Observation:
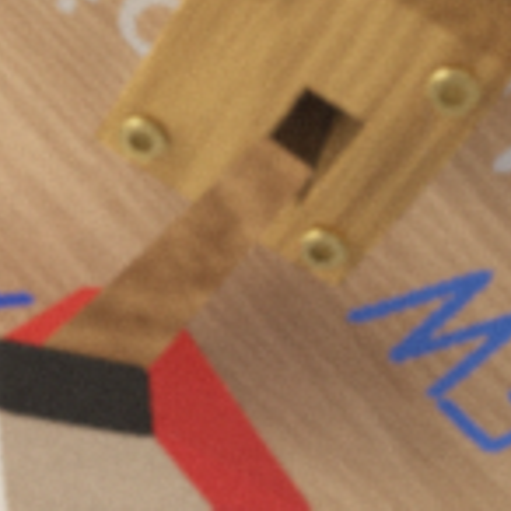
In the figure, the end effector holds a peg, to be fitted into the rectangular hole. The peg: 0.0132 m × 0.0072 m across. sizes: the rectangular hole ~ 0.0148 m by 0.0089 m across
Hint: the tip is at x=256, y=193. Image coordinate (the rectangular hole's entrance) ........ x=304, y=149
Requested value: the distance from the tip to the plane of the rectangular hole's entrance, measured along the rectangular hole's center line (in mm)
13.5 mm
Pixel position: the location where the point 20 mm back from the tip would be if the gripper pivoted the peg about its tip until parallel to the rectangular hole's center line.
x=206, y=301
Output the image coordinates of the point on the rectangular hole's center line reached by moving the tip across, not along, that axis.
x=279, y=211
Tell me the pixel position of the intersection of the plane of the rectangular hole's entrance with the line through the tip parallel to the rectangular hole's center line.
x=283, y=132
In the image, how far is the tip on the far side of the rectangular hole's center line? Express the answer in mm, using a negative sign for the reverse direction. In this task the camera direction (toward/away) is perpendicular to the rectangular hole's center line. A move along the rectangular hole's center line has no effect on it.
-1.2
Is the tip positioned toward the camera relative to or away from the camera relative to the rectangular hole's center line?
Toward
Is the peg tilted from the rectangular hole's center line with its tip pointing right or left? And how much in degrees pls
Right, 9 degrees
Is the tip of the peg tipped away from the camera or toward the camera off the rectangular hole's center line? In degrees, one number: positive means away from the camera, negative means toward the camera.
8
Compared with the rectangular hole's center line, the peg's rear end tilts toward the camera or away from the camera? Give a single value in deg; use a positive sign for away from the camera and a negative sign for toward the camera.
-8
